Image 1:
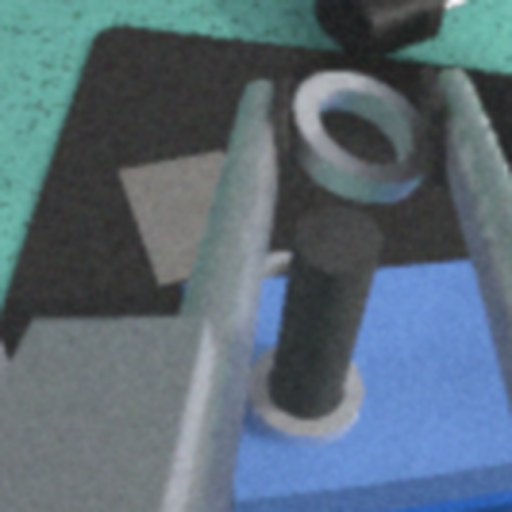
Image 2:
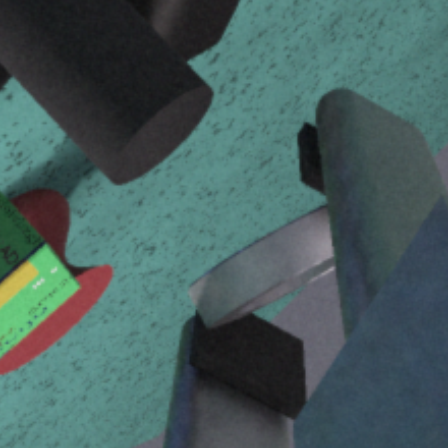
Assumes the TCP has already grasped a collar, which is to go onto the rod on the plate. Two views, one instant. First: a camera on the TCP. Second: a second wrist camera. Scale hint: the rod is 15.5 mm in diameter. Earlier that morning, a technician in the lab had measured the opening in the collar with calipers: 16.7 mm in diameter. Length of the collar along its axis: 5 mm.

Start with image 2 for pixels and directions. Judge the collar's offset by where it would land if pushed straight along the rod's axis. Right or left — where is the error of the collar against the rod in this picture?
Right
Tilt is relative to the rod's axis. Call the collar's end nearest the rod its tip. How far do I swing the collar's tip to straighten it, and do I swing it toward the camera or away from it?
4°, away from the camera
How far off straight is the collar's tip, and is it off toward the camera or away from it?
4°, toward the camera
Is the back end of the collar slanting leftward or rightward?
It slants leftward.
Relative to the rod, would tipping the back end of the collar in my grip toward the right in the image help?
Yes
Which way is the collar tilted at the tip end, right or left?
Right
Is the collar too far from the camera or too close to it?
Too far from the camera, by 5.7 mm.
